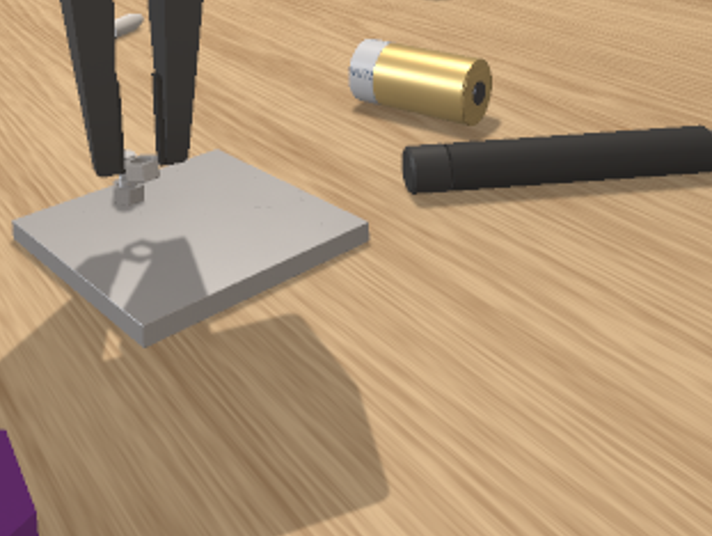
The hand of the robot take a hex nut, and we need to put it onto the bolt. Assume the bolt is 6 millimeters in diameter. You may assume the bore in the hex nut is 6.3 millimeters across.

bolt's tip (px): [126, 153]
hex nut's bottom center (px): [143, 177]
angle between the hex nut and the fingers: 8.5 degrees
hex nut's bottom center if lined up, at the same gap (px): [125, 145]
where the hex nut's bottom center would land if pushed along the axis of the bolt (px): [144, 186]
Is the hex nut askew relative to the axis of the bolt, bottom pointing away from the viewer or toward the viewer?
toward
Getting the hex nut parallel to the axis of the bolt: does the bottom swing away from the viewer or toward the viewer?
away
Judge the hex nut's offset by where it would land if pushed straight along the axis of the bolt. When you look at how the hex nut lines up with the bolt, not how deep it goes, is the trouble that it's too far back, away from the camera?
No
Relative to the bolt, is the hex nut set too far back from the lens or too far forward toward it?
Too far forward toward the lens, 24.8 mm.
